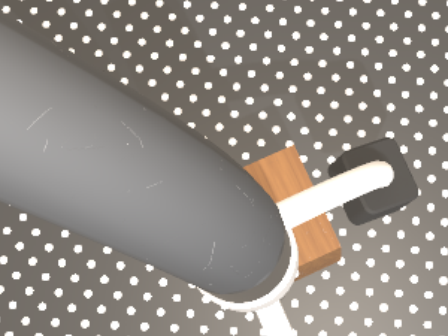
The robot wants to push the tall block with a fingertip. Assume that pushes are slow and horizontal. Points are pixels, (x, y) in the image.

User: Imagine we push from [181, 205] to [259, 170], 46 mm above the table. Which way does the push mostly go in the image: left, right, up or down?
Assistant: right

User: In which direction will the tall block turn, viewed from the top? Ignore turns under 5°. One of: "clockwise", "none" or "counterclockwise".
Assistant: clockwise
